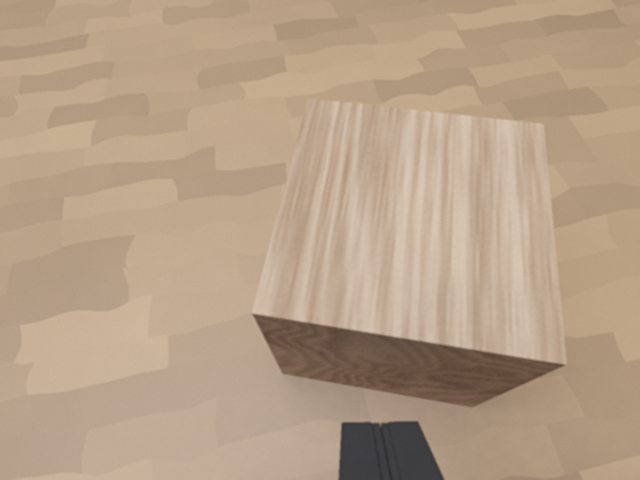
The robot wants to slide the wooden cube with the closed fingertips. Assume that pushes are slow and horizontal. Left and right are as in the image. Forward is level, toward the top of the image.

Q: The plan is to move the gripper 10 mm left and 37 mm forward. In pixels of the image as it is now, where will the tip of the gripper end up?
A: (331, 292)

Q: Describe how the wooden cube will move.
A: It slides, and turns clockwise by about 15° (seen from above).

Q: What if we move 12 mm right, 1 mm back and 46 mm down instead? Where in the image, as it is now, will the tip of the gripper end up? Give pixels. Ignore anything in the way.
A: (405, 467)

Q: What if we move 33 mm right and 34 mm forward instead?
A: (508, 300)
